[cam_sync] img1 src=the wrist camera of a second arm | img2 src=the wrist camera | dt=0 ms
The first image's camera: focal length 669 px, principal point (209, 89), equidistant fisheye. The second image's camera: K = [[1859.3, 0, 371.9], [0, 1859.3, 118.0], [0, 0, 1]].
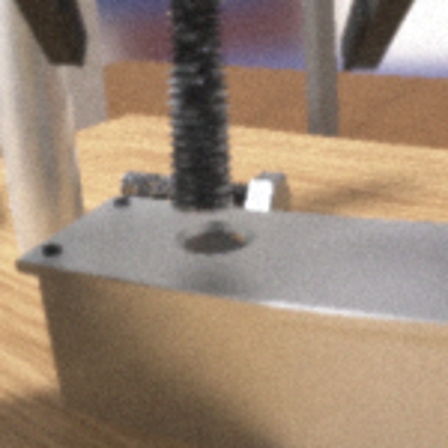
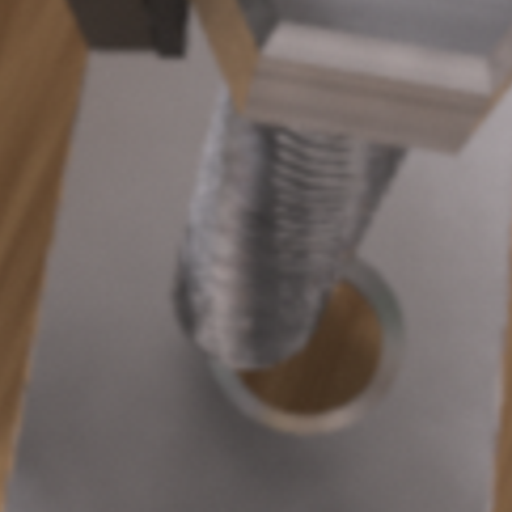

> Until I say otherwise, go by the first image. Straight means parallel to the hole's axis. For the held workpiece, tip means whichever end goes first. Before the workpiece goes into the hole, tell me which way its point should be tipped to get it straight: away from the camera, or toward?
Away
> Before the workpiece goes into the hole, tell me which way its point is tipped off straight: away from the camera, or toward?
Toward
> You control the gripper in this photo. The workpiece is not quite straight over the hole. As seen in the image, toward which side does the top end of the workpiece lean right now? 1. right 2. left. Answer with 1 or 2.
1
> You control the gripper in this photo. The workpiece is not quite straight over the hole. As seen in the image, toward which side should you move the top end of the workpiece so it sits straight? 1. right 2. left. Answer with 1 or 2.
2
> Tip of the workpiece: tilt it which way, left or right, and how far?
2° to the right
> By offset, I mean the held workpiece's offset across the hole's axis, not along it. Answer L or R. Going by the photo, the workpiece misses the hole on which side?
L
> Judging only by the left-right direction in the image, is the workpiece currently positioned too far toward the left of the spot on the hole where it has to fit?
Yes
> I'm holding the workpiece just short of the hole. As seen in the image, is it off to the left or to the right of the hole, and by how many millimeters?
To the left, 2.0 mm
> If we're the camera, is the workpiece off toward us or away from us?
toward us
